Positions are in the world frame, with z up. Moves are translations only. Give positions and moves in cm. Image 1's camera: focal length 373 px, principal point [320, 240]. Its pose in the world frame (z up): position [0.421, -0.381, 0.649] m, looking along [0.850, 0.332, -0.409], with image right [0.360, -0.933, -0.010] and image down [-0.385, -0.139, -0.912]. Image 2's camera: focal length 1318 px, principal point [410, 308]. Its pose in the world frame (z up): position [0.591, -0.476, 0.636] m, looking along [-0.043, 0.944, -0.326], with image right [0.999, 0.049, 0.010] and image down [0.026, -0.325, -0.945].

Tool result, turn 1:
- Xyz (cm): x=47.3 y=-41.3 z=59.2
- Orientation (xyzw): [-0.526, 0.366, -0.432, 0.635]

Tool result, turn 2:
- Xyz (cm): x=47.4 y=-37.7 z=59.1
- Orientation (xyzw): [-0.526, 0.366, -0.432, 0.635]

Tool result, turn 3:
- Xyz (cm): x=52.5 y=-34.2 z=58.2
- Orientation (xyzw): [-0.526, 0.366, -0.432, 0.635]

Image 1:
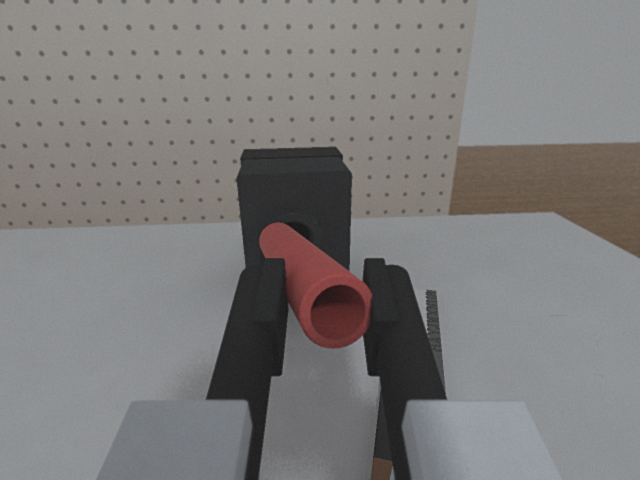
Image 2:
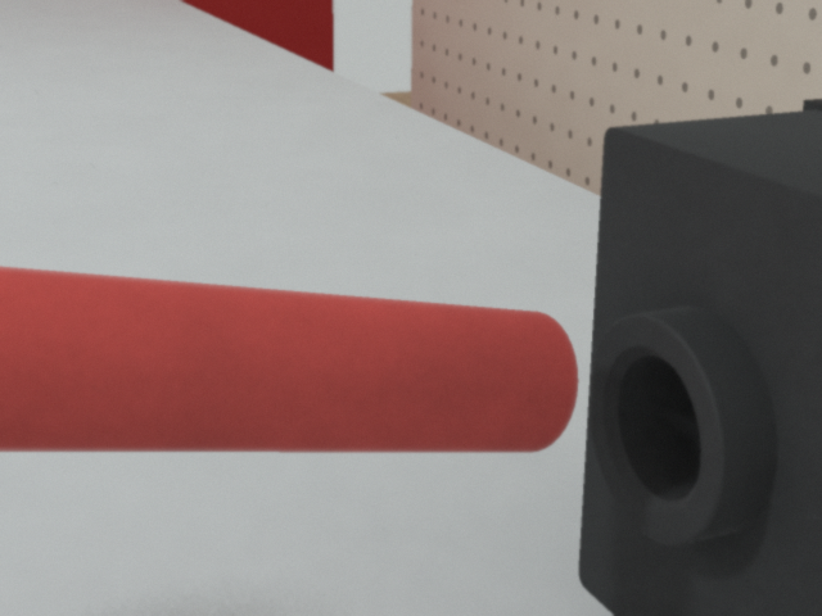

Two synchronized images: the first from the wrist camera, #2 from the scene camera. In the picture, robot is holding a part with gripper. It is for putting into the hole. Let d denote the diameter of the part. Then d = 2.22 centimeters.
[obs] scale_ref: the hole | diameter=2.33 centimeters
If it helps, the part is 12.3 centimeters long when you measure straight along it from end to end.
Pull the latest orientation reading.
[-0.526, 0.366, -0.432, 0.635]

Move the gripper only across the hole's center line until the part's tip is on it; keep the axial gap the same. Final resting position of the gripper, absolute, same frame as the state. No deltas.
x=52.9 y=-35.1 z=57.5

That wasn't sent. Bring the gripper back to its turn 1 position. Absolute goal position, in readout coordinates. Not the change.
x=47.3 y=-41.3 z=59.2
